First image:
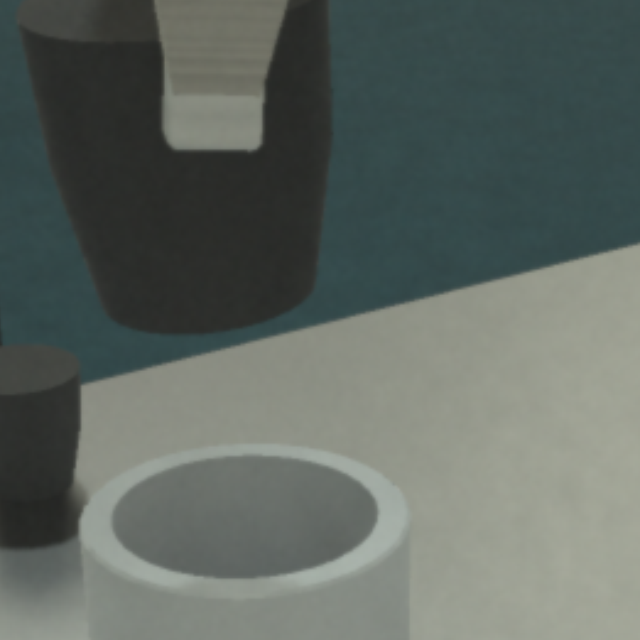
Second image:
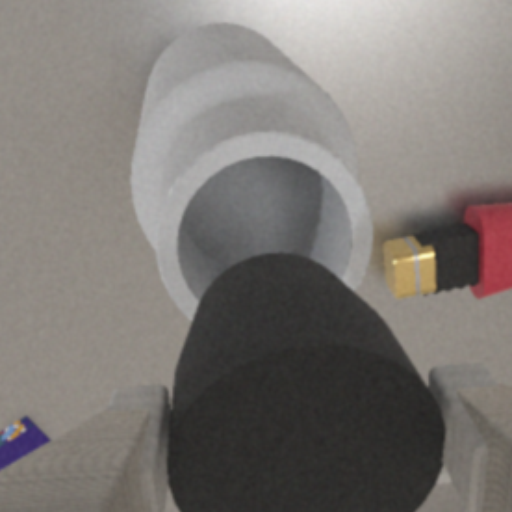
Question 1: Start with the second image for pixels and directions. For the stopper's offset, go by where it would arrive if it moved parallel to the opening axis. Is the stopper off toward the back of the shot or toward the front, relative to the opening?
Toward the back
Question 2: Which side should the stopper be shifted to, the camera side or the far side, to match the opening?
The camera side, 2.1 mm.
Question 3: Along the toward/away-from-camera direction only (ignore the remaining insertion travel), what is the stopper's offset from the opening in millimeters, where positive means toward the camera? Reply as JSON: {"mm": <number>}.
{"mm": -2.1}
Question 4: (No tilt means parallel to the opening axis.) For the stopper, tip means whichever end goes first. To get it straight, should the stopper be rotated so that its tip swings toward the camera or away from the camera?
Away from the camera
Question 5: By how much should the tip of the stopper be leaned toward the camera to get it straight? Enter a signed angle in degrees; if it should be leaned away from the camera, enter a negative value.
-4°
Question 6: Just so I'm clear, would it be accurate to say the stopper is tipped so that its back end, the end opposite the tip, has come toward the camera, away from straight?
No
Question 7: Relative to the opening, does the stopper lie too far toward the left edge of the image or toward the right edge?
It lies too far toward the left edge.
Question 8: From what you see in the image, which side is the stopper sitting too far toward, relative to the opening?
The left
